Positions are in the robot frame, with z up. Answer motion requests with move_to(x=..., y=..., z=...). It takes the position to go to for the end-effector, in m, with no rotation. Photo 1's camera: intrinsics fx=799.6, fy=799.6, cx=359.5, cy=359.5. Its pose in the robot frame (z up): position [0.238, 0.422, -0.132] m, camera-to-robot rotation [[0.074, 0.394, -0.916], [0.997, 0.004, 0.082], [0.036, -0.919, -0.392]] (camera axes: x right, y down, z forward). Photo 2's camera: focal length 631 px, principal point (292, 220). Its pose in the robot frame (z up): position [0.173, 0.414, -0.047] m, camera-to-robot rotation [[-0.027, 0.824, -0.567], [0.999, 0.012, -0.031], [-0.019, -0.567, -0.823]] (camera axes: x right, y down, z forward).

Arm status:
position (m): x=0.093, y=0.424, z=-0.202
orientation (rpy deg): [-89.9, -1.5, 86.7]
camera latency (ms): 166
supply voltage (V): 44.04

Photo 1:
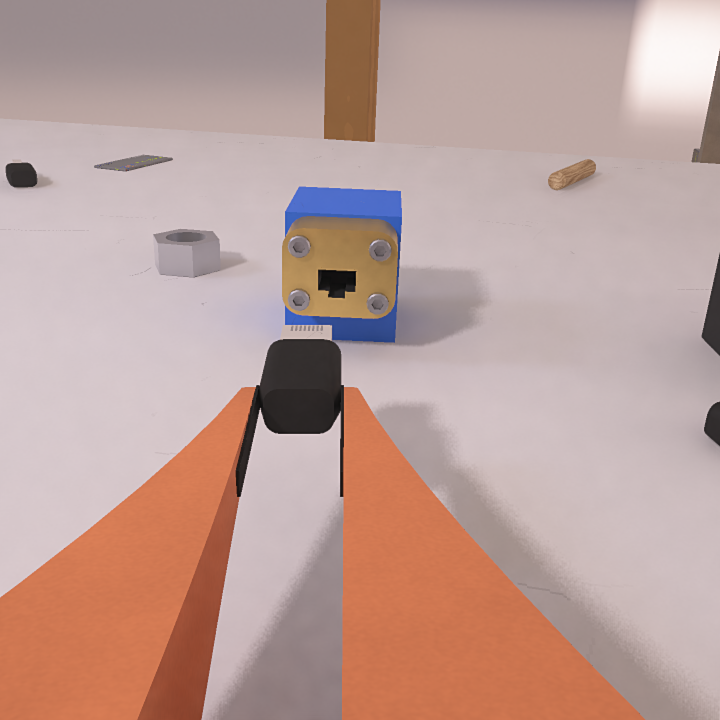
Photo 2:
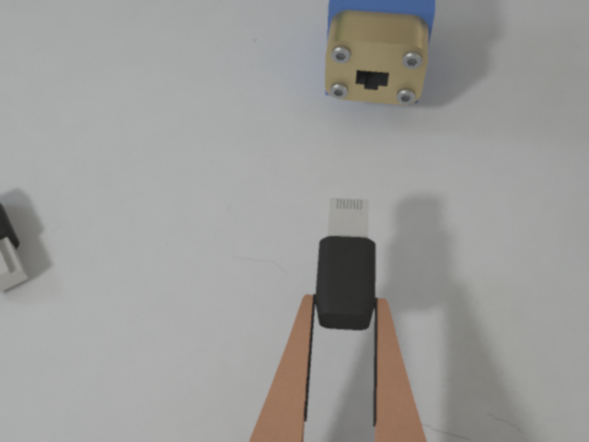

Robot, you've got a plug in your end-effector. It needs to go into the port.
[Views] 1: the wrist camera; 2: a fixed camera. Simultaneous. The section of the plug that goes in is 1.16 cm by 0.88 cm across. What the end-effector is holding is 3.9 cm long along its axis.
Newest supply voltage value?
44.04 V

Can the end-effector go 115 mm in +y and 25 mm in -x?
move_to(x=0.068, y=0.539, z=-0.202)
